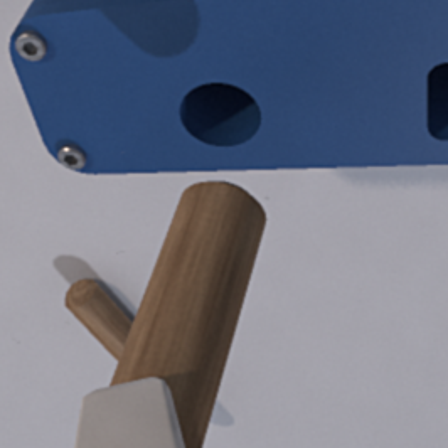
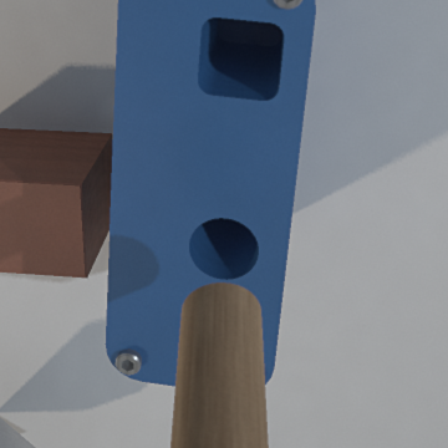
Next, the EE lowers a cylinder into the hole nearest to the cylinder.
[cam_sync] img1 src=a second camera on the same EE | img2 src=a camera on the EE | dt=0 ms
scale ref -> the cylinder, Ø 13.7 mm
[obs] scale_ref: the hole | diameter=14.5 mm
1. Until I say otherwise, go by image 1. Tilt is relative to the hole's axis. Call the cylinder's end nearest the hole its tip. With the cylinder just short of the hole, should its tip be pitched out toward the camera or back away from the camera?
Back away from the camera
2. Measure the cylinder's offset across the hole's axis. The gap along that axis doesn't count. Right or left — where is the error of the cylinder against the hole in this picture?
Right
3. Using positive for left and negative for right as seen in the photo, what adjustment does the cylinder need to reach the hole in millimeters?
+3.8 mm
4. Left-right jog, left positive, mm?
3.8 mm
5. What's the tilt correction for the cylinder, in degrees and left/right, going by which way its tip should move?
6° left
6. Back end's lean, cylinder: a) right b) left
b
